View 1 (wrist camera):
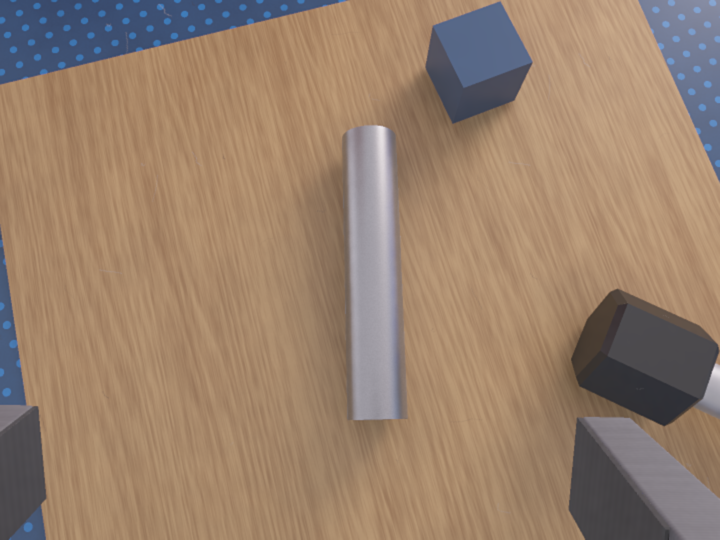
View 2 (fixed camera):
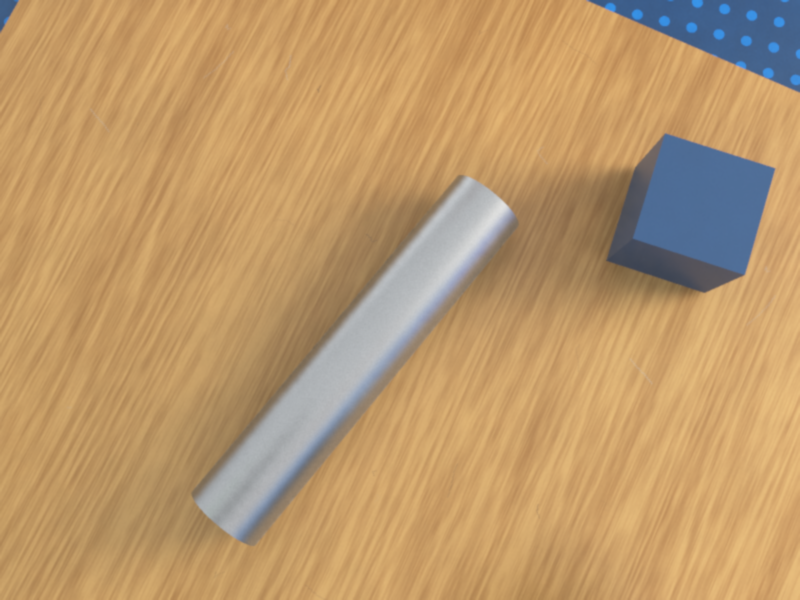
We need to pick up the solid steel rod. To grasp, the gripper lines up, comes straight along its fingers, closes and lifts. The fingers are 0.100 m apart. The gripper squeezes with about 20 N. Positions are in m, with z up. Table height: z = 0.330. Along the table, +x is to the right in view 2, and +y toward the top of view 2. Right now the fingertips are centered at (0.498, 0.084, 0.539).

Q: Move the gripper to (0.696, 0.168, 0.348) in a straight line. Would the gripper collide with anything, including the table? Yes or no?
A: No
